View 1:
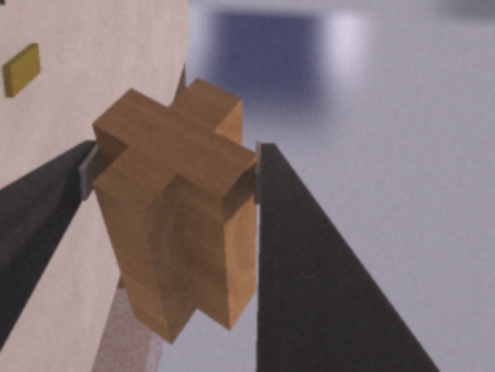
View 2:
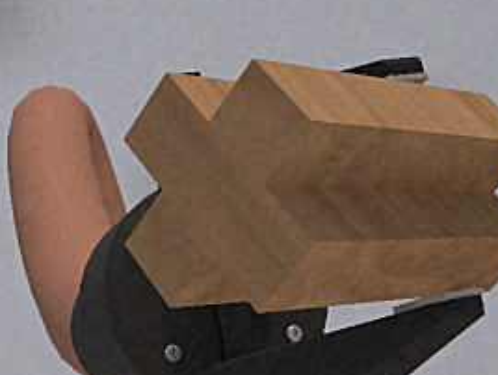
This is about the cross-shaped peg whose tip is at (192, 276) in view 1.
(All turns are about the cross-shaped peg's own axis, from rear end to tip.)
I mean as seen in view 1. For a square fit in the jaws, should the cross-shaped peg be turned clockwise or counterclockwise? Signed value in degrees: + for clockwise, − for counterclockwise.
-31
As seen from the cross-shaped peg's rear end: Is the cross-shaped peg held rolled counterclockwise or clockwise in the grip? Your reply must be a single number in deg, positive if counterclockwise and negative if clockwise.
-31
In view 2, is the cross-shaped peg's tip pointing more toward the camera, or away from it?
toward
